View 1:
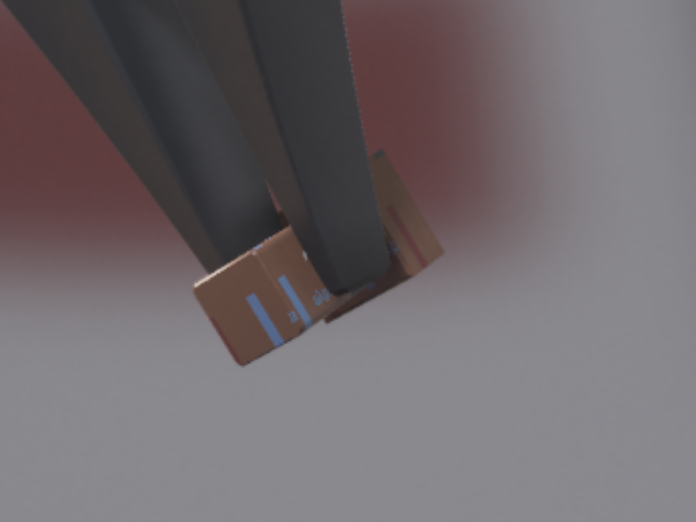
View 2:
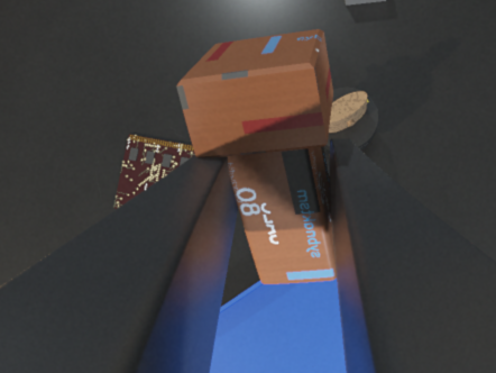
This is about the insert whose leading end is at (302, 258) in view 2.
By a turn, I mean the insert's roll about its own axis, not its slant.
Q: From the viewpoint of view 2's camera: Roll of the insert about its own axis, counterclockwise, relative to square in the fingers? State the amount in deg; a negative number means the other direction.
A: -6
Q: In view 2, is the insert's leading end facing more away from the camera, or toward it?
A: away
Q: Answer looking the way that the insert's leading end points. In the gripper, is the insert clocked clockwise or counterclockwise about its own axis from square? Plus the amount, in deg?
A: clockwise, 6 degrees
